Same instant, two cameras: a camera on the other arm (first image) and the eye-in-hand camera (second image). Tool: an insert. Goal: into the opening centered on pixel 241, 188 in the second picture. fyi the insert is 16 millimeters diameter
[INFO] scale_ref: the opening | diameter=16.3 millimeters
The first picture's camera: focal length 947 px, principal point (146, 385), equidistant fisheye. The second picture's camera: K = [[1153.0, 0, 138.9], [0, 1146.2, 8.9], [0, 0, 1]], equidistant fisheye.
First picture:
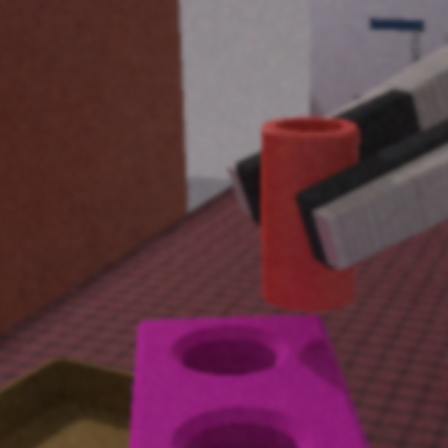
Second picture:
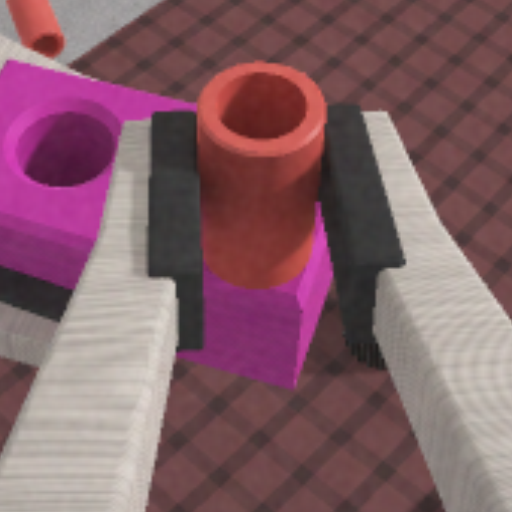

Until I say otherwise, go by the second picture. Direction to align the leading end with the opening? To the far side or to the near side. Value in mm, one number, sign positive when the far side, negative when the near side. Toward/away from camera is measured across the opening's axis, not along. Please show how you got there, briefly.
The second picture: leading end at (256, 243), opening at (241, 188)
The first picture: leading end at (308, 293), opening at (229, 349)
Let g be the gap along the axis, d the offset away from the second picture's camera, and s the offset to the right in the second picture
s ≈ 2.4 mm
In the second picture it looks -7.8 mm out along the axis: 0.62 g + 0.78 d - 0.01 s = -7.8
In the first picture it looks 9.3 mm out along the axis: 0.91 g - 0.14 d + 0.4 s = 9.3
Solving: g = 6.8 mm, d = -15.4 mm
So: 15.4

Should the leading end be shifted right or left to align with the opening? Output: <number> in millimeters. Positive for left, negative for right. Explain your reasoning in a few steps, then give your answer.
Leading end at (256, 243), opening at (241, 188)
Gap along the axis ≈ 6.9 mm
Pushed straight in, it lands at (255, 270)
Its miss has a component of 15.9 px right
Scale that way ≈ 6.64 px/mm
Offset = 15.9 / 6.64 = 2.4 mm
So: 2.4

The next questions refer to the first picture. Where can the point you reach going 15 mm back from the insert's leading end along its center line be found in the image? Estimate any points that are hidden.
(309, 209)

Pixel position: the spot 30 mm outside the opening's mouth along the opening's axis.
(226, 173)

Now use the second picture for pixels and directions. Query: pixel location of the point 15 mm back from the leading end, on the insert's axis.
(259, 177)

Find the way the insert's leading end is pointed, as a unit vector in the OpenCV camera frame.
[0.05, 0.74, 0.68]

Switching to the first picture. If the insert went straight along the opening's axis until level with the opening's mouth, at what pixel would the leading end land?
(307, 330)
